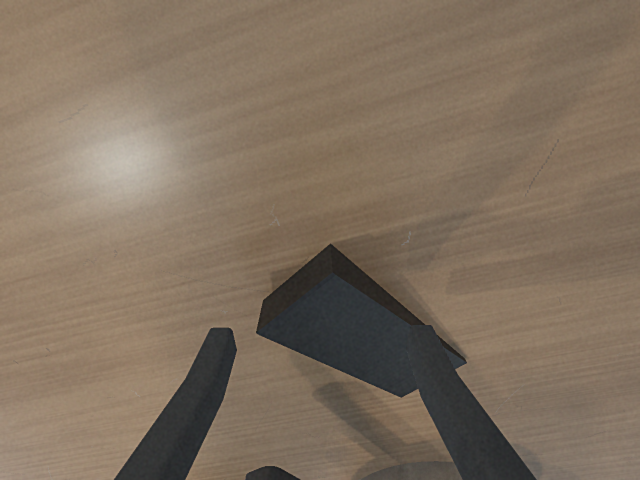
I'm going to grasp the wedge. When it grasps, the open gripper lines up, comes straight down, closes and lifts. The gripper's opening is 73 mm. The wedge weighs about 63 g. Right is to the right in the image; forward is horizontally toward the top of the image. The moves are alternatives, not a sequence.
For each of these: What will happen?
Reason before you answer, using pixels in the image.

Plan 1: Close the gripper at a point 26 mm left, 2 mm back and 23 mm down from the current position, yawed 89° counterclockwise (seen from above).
Open fingertips: (273, 353) and (261, 240)
Their height above the table: 7 mm
Way in: clear.
The fingers overlap it by 15 mm from their tips.
They meet a corner or a slope.
That's too steep for friction to hold.
Answer: It slips out as the fingers close.

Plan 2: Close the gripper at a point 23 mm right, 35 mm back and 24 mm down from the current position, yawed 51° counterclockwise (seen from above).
Open fingertips: (322, 381) and (412, 309)
Their height above the table: 6 mm
Way in: clear.
The fingers overlap it by 8 mm from their tips.
Width at the pads: 50 mm
Once gripped, the pads press on it about 10° from head-on.
Weight: about 63 g
Center of mass: (355, 328), 15 mm horizontally from the middle of where it's gripped
The pads can hold that.
Answer: It's held firmly, and lifts cleanly.

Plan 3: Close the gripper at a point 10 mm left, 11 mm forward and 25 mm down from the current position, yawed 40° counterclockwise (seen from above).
Open fingertips: (246, 318) and (360, 238)
Their height above the table: 5 mm
Way in: clear.
The fingers overlap it by 17 mm from their tips.
Width at the pads: 48 mm
Once gripped, the pads press on it head-on.
Weight: about 63 g
Center of mass: (355, 328), 40 mm horizontally from the middle of where it's gripped
The pads can hold that.
Answer: It's held firmly, and lifts cleanly.

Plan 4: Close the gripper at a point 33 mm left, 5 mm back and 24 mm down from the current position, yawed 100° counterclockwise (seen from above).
Open fingertips: (230, 247) and (273, 355)
Their height above the table: 6 mm
Way in: clear.
The fingers overlap it by 16 mm from their tips.
They meet a corner or a slope.
That's too steep for friction to hold.
Answer: It slips out as the fingers close.

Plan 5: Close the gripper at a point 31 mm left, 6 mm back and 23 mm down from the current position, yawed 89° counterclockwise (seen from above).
Open fingertips: (264, 358) and (249, 249)
Their height above the table: 7 mm
Way in: clear.
The fingers overlap it by 15 mm from their tips.
They meet a corner or a slope.
That's too steep for friction to hold.
Answer: It slips out as the fingers close.
